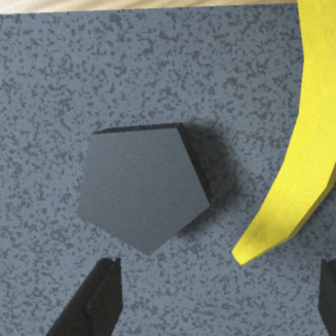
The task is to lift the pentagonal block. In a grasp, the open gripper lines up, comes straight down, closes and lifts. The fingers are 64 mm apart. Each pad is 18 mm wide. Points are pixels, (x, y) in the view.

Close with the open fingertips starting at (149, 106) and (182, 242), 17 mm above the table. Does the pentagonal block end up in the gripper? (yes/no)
yes
